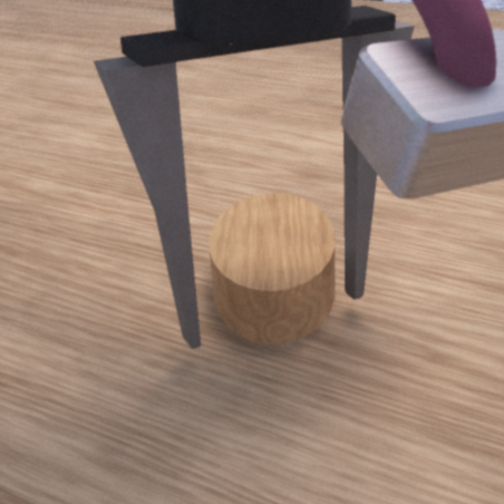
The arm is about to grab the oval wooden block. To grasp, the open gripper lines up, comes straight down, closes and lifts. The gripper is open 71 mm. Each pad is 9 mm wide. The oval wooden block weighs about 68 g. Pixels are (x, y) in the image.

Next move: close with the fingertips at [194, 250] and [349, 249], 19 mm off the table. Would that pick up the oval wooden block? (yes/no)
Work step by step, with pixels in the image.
Way in: clear.
The fingers overlap it by 7 mm from their tips.
Width at the pads: 56 mm
Once gripped, the pads press on it head-on.
Weight: about 68 g
Center of mass: [273, 261], 1 mm horizontally from the middle of where it's gripped
The pads can hold that.
Answer: yes
